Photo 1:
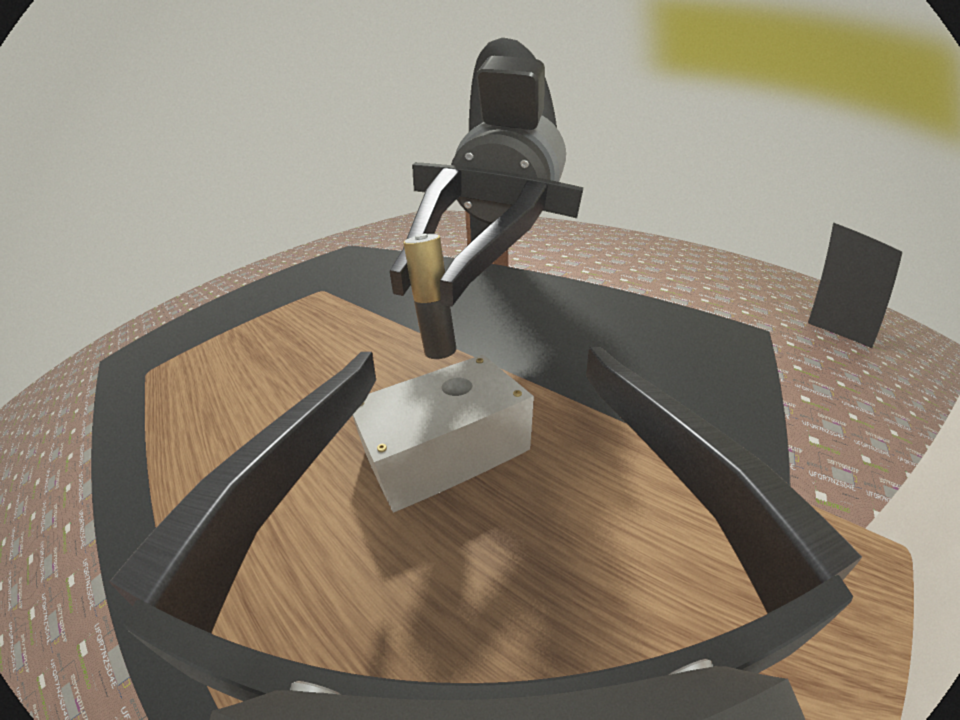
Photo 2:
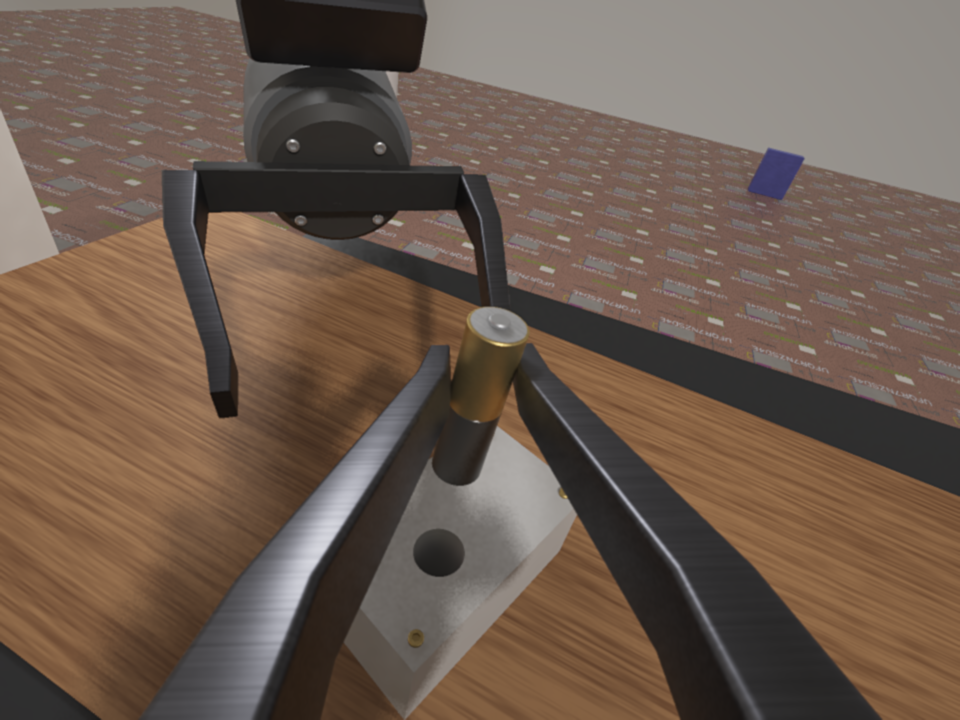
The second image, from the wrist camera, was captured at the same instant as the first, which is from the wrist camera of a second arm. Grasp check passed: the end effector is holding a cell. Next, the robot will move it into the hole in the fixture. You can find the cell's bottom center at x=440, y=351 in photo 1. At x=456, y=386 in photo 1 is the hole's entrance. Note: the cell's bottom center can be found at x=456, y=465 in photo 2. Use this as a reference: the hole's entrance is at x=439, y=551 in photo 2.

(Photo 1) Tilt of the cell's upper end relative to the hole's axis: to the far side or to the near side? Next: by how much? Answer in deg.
far side, 1 deg
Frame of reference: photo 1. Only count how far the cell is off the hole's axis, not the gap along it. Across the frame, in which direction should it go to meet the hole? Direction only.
right
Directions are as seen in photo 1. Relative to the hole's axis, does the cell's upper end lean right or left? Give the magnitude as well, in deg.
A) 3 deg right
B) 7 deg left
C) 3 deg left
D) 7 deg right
C
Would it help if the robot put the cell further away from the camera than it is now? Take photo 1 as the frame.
Yes
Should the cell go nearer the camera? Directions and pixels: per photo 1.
No
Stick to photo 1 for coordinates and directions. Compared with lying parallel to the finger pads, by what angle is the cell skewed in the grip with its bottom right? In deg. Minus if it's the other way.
+13
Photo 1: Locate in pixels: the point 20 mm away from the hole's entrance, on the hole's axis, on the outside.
x=453, y=352
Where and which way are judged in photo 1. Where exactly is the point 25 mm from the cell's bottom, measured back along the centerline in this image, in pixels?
x=431, y=298
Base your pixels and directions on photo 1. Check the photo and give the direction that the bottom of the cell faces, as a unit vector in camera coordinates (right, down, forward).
[0.10, 0.85, 0.51]
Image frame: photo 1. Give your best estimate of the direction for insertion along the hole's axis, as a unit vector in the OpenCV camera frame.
[0.04, 0.85, 0.53]
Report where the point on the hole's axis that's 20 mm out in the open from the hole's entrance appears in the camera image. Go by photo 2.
x=446, y=513
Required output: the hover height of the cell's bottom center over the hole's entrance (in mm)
26.7 mm
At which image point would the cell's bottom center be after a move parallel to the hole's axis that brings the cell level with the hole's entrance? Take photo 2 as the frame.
x=445, y=519
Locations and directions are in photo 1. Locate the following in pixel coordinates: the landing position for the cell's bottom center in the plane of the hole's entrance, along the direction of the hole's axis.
x=446, y=399
